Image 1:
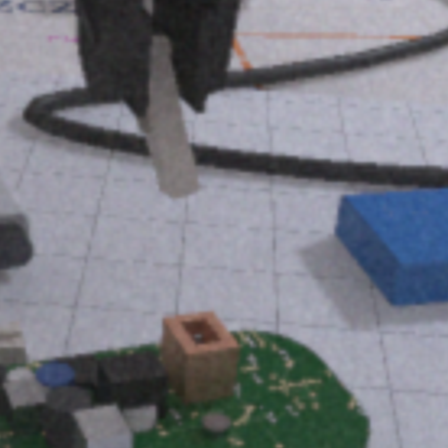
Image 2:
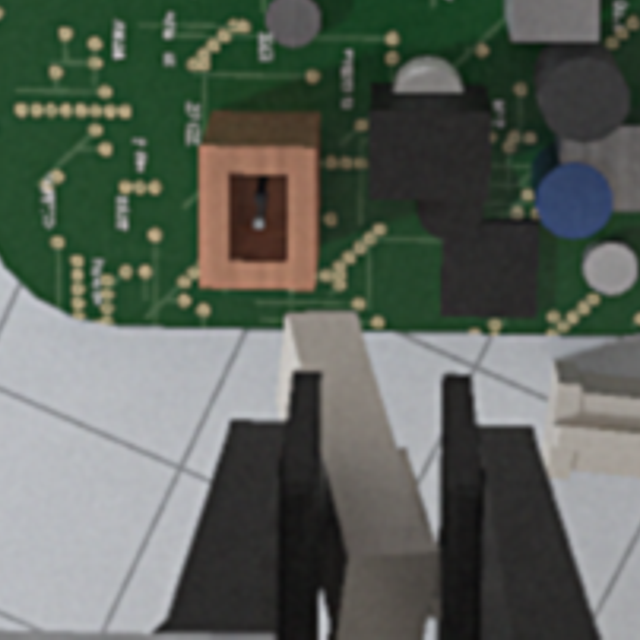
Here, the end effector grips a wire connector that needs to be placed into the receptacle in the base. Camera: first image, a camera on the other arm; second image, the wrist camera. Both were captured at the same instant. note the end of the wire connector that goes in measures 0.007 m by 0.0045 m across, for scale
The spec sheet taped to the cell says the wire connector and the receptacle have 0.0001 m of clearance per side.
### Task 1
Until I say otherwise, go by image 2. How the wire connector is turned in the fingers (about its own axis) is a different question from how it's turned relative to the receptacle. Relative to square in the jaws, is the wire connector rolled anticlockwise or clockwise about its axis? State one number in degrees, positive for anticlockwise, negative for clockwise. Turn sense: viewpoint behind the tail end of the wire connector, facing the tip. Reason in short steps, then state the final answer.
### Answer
Across its tip, its midline runs from (280, 354) to (348, 352)
Square in the fingers, that would run from (280, 357) to (348, 349)
So it's rolled about 6° clockwise
Answer: -6
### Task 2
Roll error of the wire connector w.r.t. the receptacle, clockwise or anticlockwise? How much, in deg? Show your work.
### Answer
Across its tip, its midline runs from (280, 354) to (348, 352)
Matched to the receptacle, that would run from (280, 356) to (348, 350)
So it's rolled about 4° clockwise
Answer: clockwise, 4°
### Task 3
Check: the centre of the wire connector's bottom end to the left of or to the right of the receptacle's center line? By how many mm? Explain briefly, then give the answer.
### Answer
Tip at (314, 353), receptacle at (257, 218)
Gap along the axis ≈ 25.2 mm
Pushed straight in, it lands at (326, 223)
Its miss has a component of 69.0 px to the right
Scale that way ≈ 12.83 px/mm
Offset = 69.0 / 12.83 = 5.4 mm
Answer: right, 5.4 mm
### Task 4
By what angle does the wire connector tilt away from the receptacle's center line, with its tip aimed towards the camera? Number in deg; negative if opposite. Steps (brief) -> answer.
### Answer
Tip at (314, 353)
20 mm back along its center line: (377, 586)
If it were straight, that would be at (300, 501)
The difference has a component of 84.2 px further from the camera
At about 16.99 px/mm, that's 84.2 / 16.99 = 5.0 mm
Its tail end leans asin(5.0 / 20) = 14° that way, so its tip points nearer to the camera
Answer: 14
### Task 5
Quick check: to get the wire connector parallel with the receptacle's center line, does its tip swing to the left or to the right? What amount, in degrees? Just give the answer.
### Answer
right, 14°
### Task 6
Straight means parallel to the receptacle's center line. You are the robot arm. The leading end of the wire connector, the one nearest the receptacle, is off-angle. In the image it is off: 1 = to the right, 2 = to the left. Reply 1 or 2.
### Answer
2
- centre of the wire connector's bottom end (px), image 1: (180, 192)
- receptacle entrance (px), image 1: (200, 331)
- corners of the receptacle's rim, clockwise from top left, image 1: (179, 322), (205, 318), (222, 341), (195, 345)
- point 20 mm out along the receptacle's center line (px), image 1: (211, 220)
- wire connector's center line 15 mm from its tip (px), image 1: (155, 91)
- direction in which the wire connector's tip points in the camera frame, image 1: [0.25, 0.87, 0.42]
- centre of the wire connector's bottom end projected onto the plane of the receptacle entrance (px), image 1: (169, 335)
